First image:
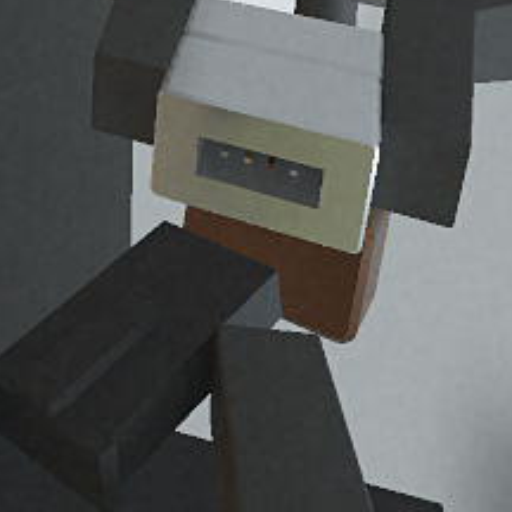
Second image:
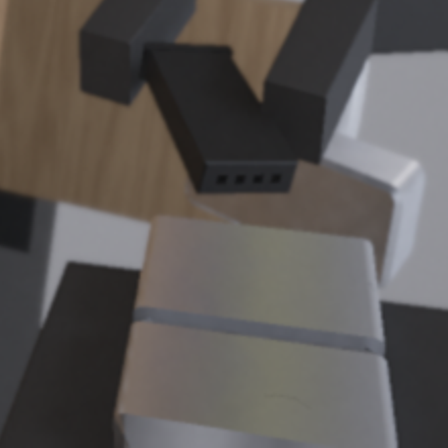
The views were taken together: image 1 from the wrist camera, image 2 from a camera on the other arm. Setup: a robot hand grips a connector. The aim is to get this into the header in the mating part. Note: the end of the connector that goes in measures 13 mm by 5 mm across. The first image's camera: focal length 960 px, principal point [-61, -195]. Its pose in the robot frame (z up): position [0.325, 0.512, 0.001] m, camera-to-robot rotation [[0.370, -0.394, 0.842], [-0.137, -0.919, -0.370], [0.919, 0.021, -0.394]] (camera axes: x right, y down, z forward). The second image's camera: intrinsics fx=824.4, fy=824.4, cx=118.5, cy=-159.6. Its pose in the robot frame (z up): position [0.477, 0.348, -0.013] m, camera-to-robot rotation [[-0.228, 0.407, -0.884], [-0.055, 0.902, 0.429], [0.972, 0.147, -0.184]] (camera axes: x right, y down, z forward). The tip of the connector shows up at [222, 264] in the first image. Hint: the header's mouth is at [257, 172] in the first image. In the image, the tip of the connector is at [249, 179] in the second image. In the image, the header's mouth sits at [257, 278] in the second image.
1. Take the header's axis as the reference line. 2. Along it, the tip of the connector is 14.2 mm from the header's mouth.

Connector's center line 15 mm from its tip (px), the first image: [128, 351]

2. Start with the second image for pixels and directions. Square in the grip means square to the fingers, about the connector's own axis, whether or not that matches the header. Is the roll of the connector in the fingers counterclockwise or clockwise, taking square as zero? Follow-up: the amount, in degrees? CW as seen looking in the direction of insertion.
10° counterclockwise

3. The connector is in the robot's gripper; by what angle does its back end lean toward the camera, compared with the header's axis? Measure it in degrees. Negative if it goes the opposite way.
-1
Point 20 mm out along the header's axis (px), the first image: [228, 309]
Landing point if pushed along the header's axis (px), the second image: [244, 272]
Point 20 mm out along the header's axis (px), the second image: [261, 152]
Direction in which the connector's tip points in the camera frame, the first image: [0.75, -0.23, 0.62]
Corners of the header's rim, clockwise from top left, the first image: [198, 135], [324, 169], [318, 209], [194, 174]

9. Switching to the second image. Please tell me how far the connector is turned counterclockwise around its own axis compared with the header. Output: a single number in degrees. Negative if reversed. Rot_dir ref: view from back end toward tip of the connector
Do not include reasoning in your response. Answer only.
+13

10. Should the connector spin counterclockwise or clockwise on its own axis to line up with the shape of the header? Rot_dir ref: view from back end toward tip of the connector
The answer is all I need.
Clockwise
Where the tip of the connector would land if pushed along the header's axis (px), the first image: [243, 172]

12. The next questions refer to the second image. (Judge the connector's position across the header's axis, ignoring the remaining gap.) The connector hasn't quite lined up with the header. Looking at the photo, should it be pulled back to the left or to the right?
It should be pulled back to the right.

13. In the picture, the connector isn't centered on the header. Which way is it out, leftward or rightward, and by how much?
Leftward, 1 mm

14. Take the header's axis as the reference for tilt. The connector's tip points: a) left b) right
b
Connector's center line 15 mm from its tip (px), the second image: [209, 106]

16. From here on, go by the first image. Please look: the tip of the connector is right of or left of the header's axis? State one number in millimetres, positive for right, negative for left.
-1

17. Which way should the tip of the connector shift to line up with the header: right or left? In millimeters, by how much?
1 mm right
